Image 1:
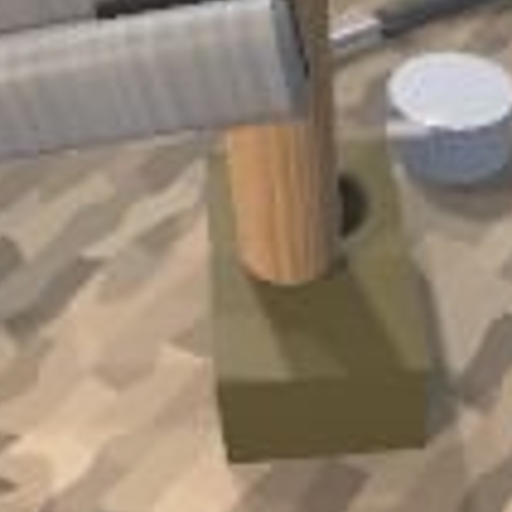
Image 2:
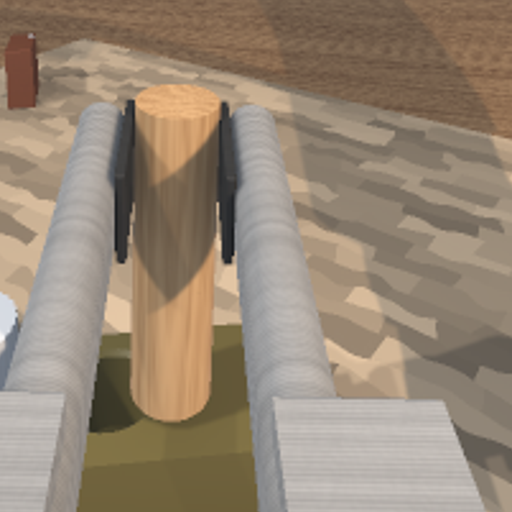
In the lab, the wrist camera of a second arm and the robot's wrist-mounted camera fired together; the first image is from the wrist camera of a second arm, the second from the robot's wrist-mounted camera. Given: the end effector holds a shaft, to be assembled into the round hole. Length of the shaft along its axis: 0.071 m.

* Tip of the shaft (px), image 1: (291, 245)
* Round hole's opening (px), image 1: (309, 202)
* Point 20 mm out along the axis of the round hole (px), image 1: (305, 125)
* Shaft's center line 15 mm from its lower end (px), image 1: (285, 190)
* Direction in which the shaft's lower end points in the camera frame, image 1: [0.08, 0.54, 0.84]
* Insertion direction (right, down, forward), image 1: [0.06, 0.59, 0.81]
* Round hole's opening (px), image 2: (109, 387)
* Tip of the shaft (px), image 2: (170, 386)
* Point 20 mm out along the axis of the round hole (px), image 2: (104, 312)
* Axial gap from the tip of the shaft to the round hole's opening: 3.1 mm
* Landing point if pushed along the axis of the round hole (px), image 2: (171, 398)
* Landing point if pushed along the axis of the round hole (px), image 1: (292, 257)
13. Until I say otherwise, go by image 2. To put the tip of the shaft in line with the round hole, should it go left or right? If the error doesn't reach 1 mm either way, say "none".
Left
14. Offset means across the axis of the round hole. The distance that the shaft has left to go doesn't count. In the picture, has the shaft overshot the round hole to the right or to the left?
It has overshot to the right.
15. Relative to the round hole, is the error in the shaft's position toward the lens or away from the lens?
Toward the lens
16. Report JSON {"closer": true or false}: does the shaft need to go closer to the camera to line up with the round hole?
{"closer": false}
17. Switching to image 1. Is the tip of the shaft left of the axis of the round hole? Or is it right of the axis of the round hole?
Left
